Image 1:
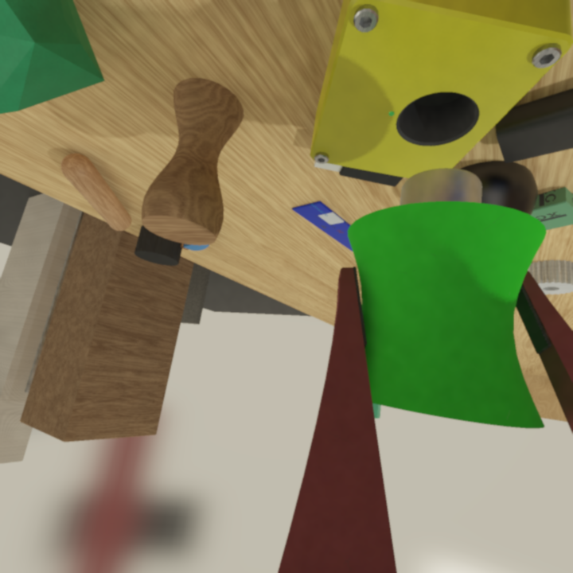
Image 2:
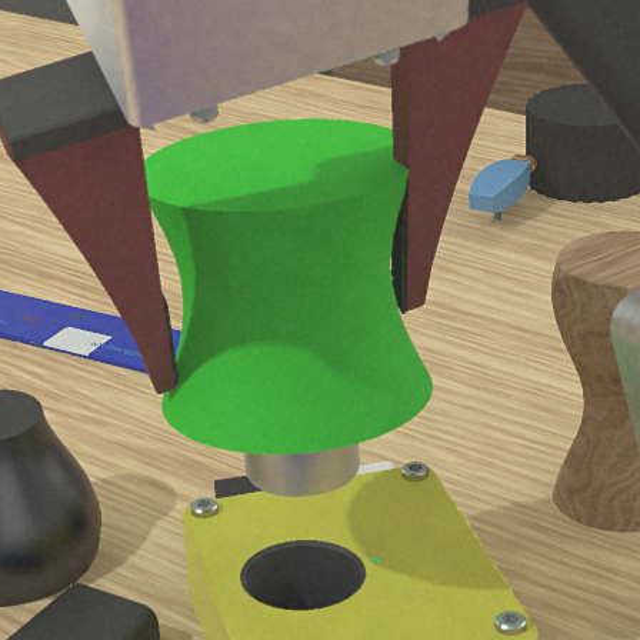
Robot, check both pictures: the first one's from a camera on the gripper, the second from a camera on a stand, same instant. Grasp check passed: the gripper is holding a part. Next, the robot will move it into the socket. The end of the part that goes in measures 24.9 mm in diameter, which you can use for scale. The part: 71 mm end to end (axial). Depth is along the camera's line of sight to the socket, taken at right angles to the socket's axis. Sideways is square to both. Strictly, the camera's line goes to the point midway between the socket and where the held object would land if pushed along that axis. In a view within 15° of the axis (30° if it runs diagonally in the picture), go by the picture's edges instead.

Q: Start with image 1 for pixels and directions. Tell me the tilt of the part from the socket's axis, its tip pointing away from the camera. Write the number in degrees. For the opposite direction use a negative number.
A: -4
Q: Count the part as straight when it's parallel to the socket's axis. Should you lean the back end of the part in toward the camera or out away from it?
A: toward
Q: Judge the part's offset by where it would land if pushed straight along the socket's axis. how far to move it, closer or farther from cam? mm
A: farther, 5 mm
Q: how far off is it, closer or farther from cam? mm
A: closer, 5 mm
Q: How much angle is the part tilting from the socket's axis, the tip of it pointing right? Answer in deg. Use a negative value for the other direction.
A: 1
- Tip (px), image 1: x=440, y=186
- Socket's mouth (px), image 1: x=435, y=121
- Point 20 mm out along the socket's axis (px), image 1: x=433, y=168
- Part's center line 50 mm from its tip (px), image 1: x=430, y=334
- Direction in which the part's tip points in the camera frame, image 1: [0.14, -0.97, 0.18]
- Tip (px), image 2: x=303, y=471
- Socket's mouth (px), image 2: x=302, y=574
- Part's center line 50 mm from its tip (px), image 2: x=283, y=256
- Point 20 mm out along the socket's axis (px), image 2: x=298, y=498
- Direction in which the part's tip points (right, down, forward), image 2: [0.11, 0.92, 0.37]
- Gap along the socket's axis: 30 mm
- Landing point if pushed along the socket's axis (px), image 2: x=310, y=588
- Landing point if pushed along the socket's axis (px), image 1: x=443, y=110
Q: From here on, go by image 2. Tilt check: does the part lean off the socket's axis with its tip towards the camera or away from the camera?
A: Towards
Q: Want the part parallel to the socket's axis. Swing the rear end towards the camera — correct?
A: Yes
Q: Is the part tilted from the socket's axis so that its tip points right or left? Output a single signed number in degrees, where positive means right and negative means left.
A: 1
